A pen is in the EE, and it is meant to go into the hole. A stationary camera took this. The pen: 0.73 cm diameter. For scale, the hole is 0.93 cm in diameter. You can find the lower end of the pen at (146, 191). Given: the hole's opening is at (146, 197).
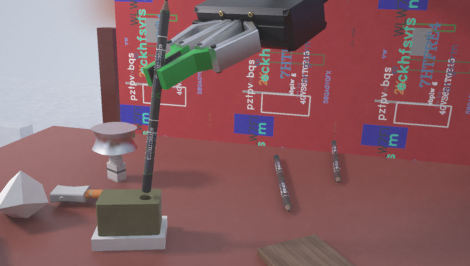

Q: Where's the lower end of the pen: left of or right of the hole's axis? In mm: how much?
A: right, 0.1 mm
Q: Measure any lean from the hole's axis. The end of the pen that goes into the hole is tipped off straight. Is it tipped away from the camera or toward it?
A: toward
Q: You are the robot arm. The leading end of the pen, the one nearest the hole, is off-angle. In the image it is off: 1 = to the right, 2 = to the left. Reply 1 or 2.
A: 2
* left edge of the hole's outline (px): (140, 197)
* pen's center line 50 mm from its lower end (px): (152, 129)
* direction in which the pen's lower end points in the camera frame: [-0.13, 0.98, 0.15]
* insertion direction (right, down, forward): [-0.03, 0.96, 0.29]
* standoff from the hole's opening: 4.7 mm
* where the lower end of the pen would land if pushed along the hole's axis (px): (146, 197)
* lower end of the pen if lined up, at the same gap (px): (146, 191)
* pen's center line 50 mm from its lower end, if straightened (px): (144, 131)
